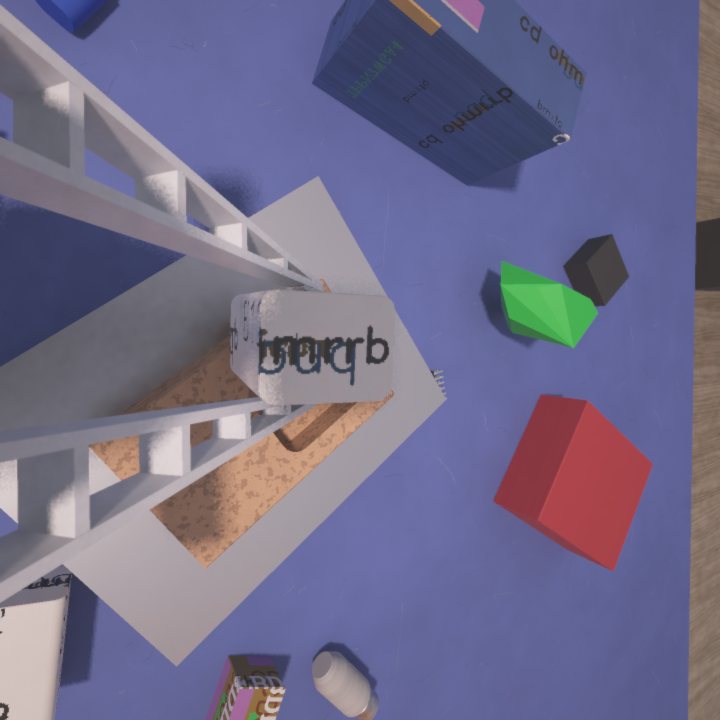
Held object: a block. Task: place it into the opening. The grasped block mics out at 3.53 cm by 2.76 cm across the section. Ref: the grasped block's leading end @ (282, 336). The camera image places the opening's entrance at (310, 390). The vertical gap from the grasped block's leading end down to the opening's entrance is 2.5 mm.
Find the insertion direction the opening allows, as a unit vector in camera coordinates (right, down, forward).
[-0.48, -0.04, 0.88]
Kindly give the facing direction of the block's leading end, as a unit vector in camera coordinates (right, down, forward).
[-0.39, -0.11, 0.91]
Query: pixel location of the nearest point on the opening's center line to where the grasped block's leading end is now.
(313, 391)
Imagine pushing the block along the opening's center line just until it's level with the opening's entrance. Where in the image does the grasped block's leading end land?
(279, 336)
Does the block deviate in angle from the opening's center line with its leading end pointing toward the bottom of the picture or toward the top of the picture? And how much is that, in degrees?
Up, 5°
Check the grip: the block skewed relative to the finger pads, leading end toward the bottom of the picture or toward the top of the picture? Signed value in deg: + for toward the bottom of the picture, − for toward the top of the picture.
-8
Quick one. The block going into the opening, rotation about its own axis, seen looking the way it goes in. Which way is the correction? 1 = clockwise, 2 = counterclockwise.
2
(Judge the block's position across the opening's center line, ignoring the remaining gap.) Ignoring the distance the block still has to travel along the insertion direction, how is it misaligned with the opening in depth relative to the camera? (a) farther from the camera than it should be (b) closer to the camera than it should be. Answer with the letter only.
b
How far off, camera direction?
14.8 mm too close to the camera.
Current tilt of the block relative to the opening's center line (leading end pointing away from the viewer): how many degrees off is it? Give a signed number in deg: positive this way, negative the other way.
5
